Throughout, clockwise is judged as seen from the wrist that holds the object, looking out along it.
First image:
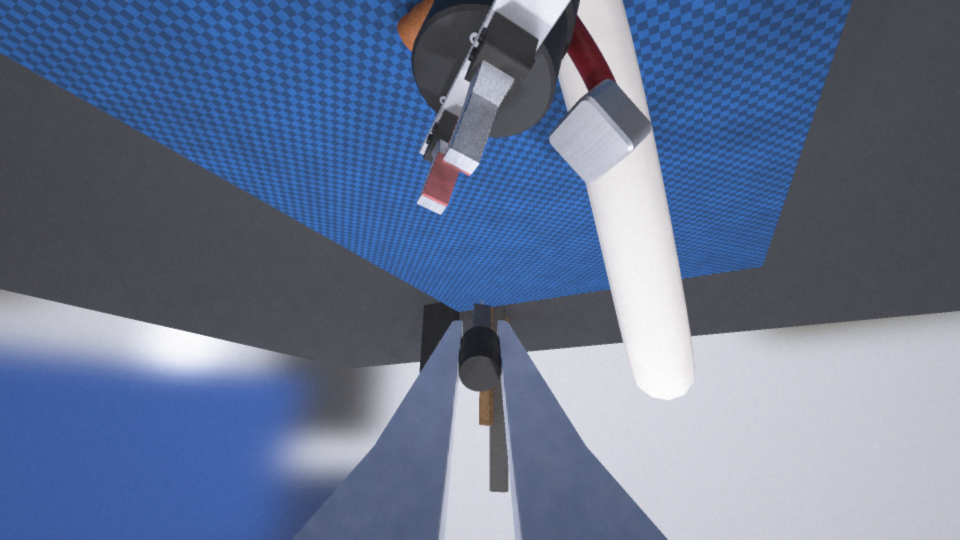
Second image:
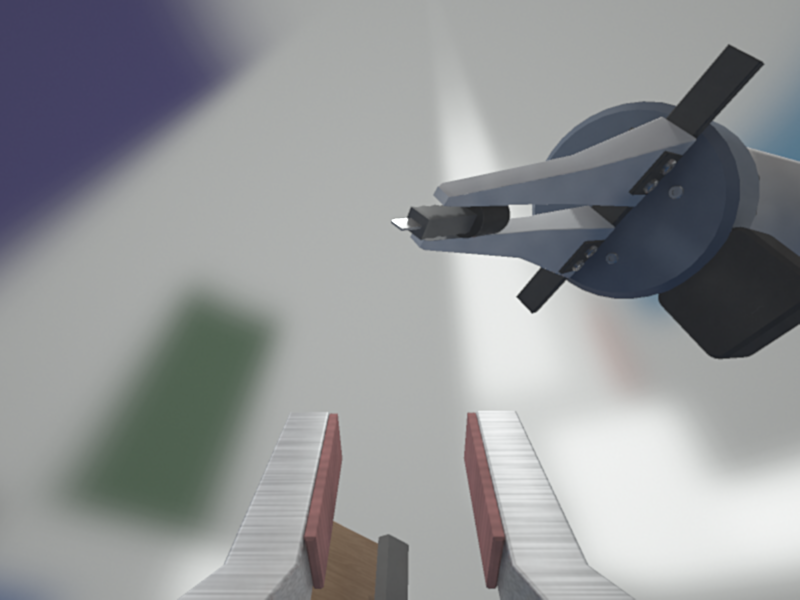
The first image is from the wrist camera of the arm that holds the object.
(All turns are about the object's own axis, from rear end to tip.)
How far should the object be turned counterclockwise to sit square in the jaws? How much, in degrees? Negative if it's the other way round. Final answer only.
9
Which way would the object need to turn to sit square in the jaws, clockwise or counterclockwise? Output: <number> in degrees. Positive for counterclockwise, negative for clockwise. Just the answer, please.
9
